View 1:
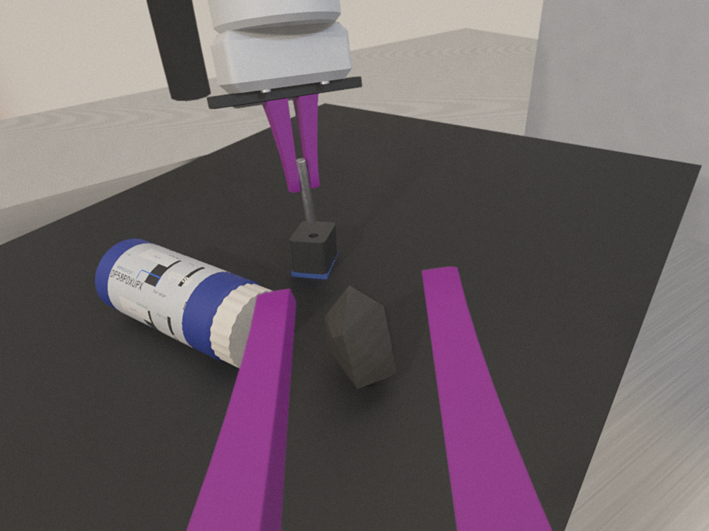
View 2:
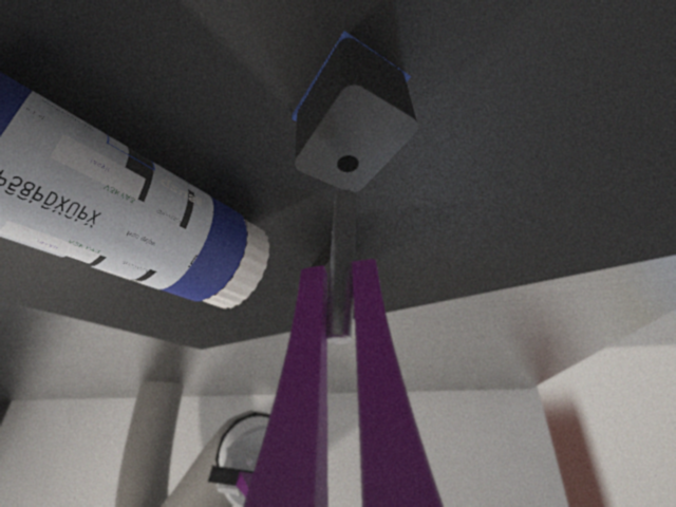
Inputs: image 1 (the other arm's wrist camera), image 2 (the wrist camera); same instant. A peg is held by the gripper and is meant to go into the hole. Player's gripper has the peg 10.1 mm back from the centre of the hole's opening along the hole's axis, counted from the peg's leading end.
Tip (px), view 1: [311, 222]
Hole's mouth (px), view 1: [313, 235]
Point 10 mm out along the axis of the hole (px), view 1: [312, 220]
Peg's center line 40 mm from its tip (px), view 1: [300, 160]
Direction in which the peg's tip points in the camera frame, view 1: [0.11, 0.82, 0.56]
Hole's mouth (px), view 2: [348, 164]
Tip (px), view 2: [345, 195]
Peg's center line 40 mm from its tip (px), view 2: [338, 338]
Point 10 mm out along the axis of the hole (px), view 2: [350, 189]
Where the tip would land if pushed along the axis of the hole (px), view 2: [344, 169]
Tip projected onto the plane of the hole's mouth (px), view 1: [312, 237]
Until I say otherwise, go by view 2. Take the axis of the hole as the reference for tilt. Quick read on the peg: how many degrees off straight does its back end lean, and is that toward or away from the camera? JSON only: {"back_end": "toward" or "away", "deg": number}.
{"back_end": "away", "deg": 2.5}
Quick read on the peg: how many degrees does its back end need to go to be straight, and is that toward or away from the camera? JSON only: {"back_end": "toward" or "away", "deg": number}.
{"back_end": "toward", "deg": 2.5}
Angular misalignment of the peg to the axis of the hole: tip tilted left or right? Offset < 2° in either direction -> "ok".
Right
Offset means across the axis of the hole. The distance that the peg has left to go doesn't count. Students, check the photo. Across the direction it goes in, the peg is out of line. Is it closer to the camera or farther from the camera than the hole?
Farther
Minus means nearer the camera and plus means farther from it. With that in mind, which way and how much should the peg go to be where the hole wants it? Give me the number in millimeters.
-2 mm
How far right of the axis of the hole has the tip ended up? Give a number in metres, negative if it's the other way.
-0.001
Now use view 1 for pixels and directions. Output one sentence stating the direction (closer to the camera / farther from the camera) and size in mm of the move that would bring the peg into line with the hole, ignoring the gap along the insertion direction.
Move it 2 mm farther from the camera.
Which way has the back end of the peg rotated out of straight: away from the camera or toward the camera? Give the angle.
Toward the camera, 4.1°
